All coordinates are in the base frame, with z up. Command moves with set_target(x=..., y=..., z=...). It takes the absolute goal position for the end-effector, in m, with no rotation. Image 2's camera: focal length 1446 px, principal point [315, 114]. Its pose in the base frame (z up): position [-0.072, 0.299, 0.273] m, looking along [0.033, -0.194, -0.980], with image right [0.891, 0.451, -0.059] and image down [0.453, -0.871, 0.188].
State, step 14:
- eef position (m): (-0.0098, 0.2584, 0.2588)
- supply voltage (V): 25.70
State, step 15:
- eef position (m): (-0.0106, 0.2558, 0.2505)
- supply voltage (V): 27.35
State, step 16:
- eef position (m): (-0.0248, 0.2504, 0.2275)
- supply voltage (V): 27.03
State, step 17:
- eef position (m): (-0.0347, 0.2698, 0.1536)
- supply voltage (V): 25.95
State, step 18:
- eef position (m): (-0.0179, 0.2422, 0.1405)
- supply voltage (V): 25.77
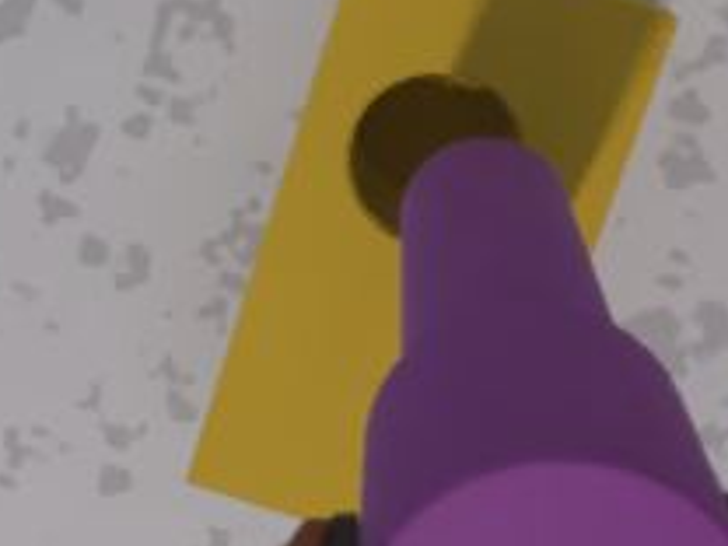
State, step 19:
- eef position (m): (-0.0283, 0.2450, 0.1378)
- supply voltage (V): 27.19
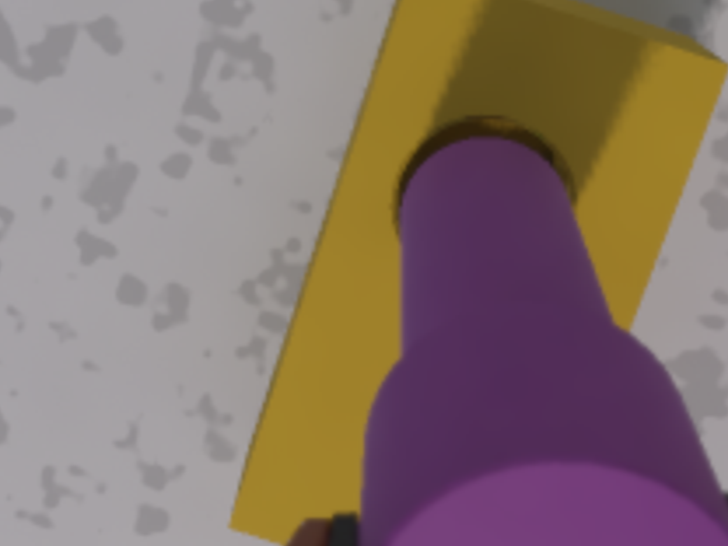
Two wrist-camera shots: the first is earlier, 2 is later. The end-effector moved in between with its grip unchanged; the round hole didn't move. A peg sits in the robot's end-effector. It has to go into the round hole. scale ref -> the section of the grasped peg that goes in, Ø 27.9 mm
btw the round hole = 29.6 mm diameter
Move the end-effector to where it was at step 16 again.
set_target(x=-0.0248, y=0.2504, z=0.2275)
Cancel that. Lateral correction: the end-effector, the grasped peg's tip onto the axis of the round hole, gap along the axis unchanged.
set_target(x=-0.0285, y=0.2457, z=0.1378)
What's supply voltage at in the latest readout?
27.19 V
